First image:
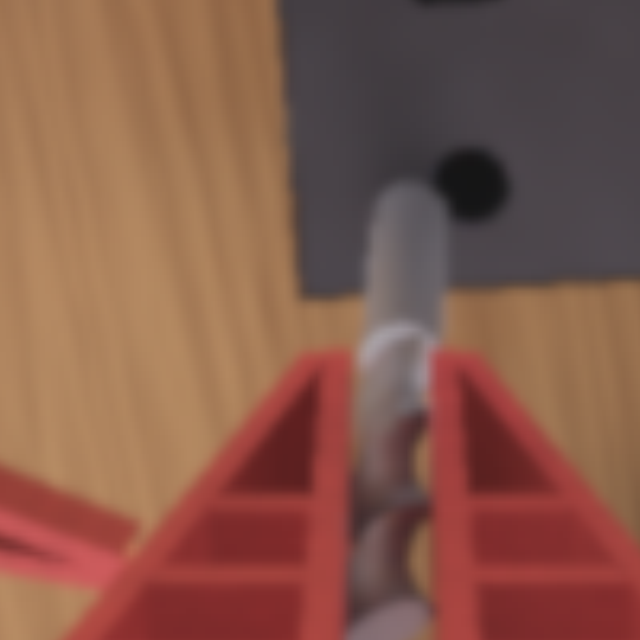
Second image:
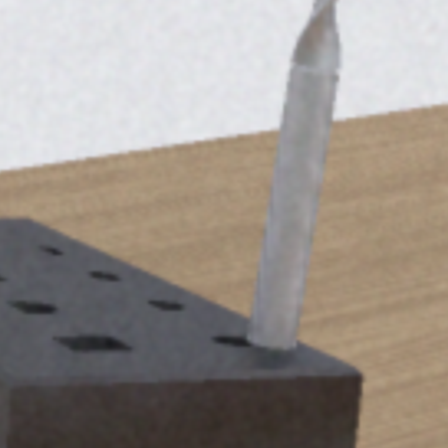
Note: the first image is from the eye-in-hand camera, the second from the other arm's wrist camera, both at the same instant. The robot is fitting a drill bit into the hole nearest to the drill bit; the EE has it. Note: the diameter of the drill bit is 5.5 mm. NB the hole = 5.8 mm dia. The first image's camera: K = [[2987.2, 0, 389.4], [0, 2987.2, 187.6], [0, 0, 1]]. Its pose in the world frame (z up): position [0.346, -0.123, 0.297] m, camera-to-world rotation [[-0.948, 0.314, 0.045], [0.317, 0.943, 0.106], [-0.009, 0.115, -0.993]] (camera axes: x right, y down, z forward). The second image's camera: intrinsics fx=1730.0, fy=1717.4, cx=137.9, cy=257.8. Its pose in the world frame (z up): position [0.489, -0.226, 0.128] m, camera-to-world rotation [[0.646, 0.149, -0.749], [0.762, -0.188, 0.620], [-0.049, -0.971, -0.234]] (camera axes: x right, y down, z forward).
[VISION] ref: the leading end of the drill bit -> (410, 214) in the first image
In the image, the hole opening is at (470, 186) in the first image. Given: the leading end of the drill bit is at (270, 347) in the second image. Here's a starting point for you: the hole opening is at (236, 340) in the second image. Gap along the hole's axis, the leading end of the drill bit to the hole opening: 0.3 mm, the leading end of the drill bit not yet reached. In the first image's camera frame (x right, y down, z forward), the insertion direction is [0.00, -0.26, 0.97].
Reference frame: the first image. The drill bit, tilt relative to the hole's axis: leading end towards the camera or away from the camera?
Towards
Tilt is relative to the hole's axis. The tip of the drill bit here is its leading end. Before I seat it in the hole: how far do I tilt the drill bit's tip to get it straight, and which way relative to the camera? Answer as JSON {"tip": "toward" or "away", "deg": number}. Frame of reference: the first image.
{"tip": "away", "deg": 3}
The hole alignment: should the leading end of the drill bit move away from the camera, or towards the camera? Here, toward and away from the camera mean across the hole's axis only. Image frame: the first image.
Towards
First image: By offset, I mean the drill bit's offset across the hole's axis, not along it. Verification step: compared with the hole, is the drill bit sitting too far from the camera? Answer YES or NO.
YES
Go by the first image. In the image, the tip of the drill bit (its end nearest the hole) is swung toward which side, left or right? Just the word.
right
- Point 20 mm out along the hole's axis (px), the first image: (478, 260)
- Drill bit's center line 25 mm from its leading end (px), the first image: (403, 329)
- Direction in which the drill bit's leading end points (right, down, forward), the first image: [0.03, -0.31, 0.95]
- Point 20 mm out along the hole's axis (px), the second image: (252, 167)
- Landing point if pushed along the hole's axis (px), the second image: (270, 349)
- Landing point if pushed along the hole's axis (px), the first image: (410, 213)
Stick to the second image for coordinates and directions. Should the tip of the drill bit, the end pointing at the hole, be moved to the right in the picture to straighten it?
Yes
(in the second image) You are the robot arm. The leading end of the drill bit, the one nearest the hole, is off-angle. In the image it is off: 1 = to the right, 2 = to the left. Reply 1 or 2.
2
